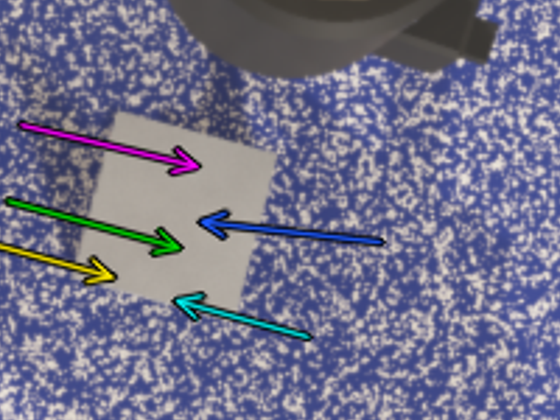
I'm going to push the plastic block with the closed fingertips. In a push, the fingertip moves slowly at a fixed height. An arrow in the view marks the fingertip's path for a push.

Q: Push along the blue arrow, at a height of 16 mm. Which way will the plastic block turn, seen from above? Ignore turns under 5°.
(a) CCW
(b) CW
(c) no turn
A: c

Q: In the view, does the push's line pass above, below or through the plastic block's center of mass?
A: Through it

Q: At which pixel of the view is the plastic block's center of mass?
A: (169, 218)

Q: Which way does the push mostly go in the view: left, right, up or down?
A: left
